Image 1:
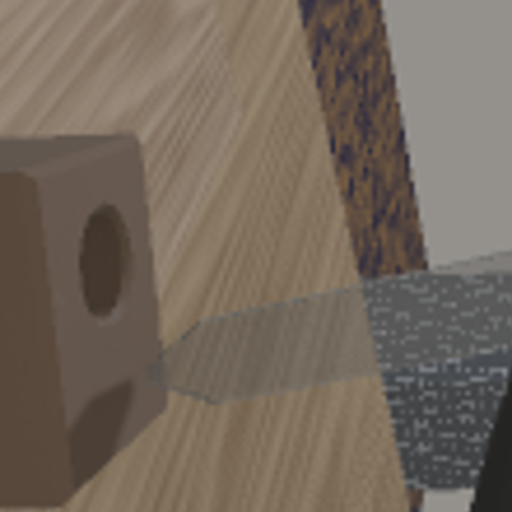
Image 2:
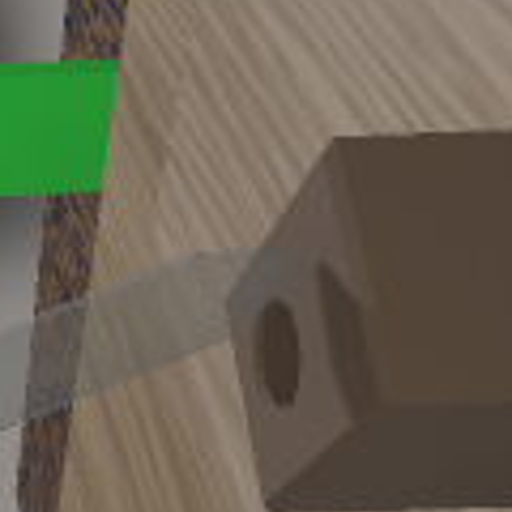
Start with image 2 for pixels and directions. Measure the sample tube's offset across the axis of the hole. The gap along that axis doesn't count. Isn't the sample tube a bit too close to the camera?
Yes

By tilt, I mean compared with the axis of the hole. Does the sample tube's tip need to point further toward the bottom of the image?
Yes

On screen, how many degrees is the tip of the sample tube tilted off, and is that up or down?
21°, up

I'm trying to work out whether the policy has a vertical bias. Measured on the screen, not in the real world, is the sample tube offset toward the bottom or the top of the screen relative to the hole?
Top

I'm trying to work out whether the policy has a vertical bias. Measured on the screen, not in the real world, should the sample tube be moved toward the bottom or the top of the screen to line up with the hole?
Bottom

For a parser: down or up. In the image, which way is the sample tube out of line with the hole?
up

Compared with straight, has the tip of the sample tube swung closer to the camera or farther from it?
closer

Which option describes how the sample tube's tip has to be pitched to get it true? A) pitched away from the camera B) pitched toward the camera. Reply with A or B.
A

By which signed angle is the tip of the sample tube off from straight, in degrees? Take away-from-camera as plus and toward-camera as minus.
-6°
